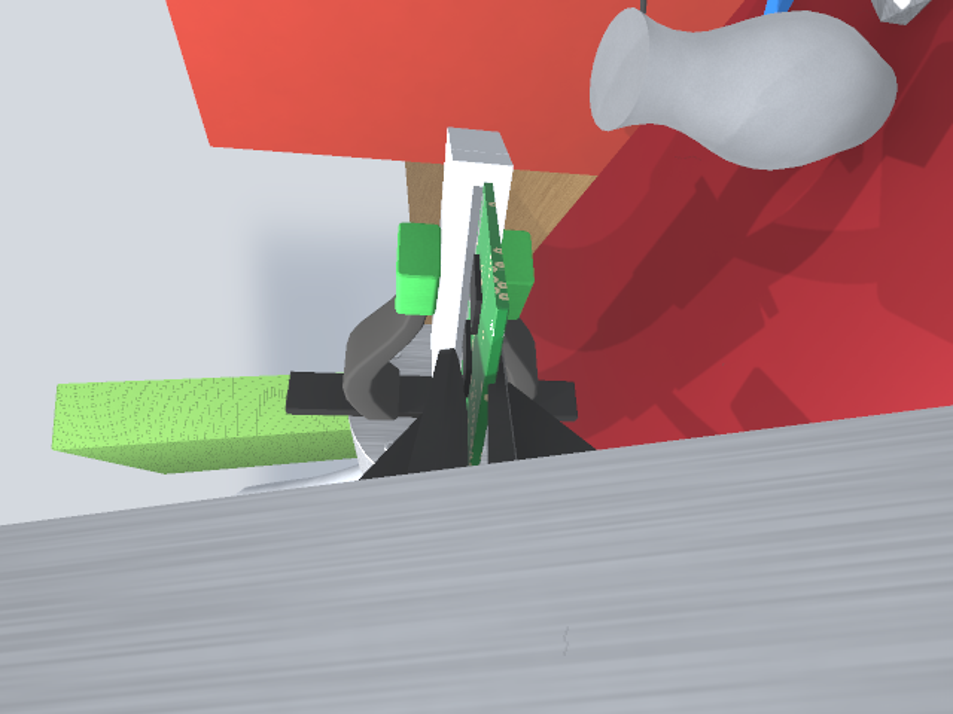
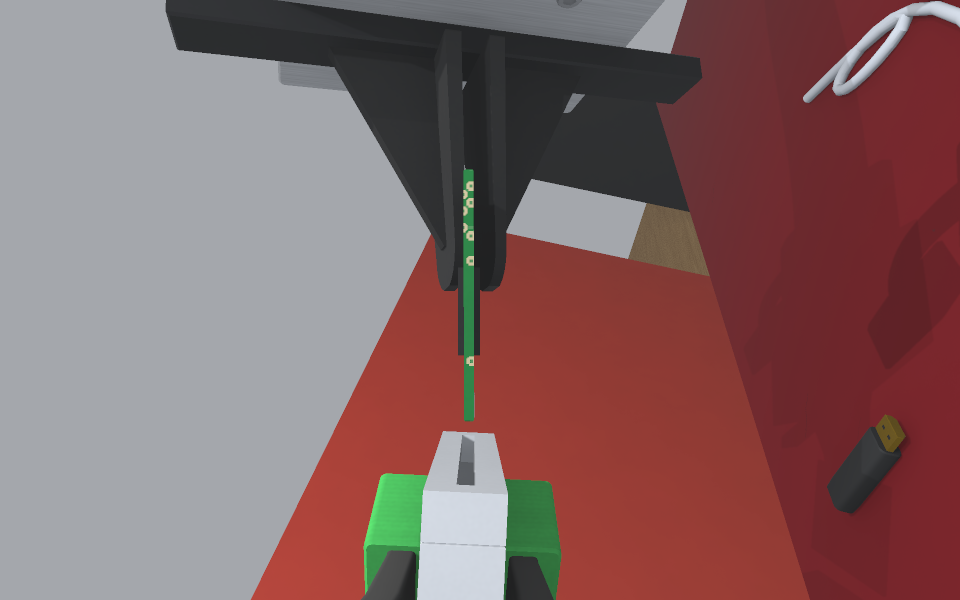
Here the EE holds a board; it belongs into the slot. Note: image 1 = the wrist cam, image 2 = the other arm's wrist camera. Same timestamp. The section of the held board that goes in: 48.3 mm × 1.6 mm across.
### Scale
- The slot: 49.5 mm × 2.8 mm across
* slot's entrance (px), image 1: (467, 294)
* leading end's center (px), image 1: (473, 296)
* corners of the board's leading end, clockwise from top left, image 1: (483, 184), (492, 185), (464, 381), (458, 381)
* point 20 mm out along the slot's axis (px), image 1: (474, 347)
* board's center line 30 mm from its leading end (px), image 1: (477, 397)
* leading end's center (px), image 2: (470, 401)
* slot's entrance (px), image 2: (467, 454)
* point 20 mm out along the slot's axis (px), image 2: (472, 346)
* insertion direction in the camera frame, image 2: [-0.05, 1.00, -0.07]
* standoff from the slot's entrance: 9.4 mm
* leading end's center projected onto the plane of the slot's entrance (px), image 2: (467, 450)
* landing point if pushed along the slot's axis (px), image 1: (469, 274)
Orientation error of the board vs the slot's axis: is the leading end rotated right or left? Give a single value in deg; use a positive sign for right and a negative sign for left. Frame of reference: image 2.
3.0
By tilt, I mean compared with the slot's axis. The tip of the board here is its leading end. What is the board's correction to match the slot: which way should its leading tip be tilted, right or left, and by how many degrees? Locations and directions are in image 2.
Left, 3.0 degrees
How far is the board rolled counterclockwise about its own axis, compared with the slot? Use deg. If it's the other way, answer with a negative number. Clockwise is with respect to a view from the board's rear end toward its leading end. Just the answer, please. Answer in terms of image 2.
0.0
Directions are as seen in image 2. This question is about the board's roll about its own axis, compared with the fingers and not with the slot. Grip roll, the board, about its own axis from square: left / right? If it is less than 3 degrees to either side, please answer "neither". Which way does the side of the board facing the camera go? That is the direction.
left
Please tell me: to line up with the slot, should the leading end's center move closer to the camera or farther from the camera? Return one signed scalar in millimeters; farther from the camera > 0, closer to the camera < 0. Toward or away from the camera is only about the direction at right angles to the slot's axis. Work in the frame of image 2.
-5.1
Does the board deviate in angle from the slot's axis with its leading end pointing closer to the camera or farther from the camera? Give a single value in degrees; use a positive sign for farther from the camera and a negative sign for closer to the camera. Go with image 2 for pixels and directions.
2.1
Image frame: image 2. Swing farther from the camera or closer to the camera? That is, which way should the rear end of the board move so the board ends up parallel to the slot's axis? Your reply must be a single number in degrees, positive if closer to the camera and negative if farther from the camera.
-2.1
